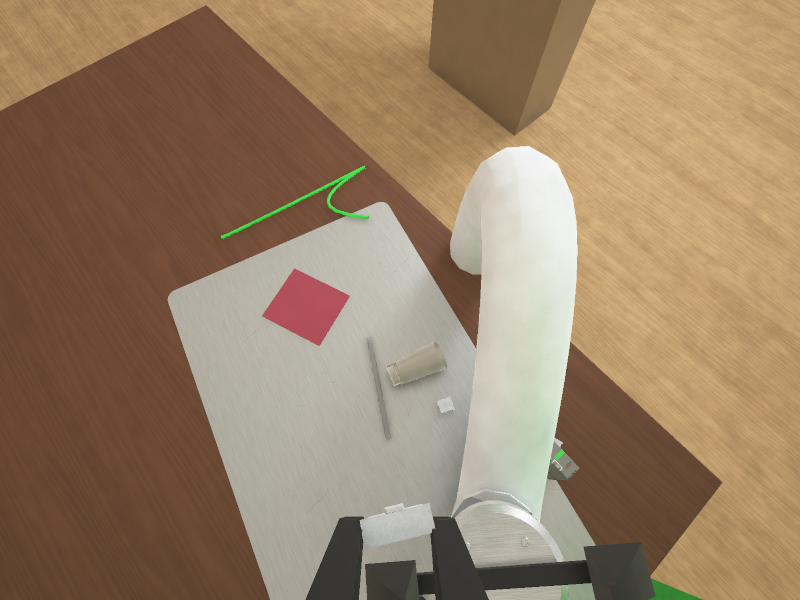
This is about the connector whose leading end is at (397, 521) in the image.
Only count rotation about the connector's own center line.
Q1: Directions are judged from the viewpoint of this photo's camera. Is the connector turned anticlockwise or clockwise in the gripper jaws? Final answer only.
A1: anticlockwise

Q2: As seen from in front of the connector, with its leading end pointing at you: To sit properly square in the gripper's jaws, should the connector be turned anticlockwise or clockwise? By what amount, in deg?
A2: anticlockwise, 12.5°

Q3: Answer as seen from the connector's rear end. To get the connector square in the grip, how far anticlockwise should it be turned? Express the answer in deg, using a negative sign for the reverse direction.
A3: -12.5
